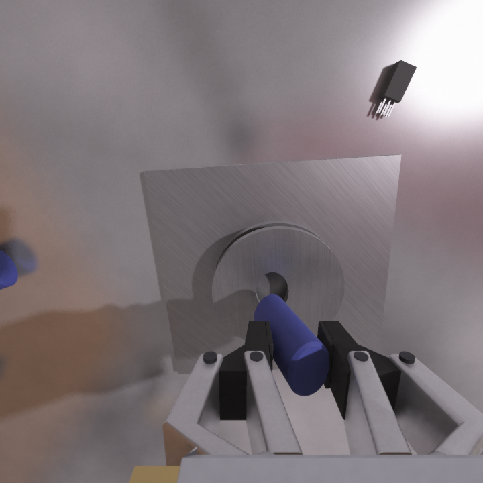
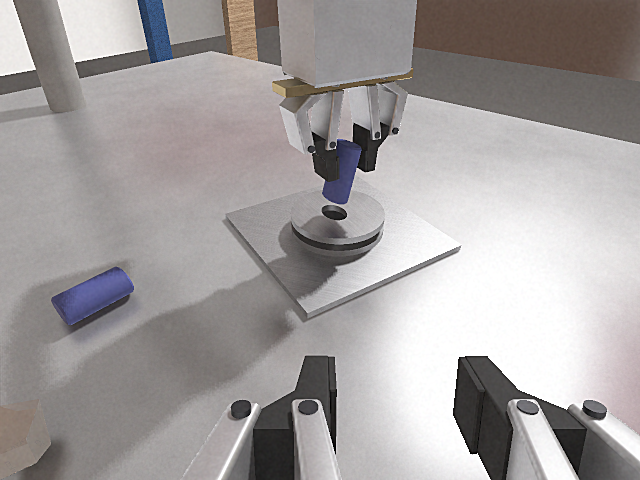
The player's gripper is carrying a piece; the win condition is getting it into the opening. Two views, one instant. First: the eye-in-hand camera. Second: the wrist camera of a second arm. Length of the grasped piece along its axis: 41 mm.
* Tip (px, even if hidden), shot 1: (269, 315)
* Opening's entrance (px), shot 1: (272, 292)
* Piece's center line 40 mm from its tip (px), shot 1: (309, 370)
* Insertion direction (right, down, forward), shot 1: [0.00, -0.33, 0.95]
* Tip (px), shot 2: (334, 198)
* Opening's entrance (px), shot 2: (334, 212)
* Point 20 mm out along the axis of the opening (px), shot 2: (334, 188)
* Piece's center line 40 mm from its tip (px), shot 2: (348, 144)
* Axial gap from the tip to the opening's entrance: 1.48 cm
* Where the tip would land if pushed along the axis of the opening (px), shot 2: (333, 216)
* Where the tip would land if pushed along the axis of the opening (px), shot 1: (266, 299)
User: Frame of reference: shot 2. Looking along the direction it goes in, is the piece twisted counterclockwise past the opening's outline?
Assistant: No.
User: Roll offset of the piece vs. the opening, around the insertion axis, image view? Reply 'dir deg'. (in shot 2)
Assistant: cw 4
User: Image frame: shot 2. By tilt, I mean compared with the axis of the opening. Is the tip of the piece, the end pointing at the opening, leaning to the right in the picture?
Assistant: No
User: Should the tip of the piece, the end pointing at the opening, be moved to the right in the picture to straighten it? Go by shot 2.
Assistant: Yes
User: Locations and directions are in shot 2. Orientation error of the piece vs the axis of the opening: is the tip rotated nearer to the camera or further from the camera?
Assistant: Nearer
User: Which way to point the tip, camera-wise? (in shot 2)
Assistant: Away from the camera.
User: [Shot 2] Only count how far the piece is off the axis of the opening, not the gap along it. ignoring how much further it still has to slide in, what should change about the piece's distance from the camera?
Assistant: make it farther
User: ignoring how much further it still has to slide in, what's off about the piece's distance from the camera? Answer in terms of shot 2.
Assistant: it's too close
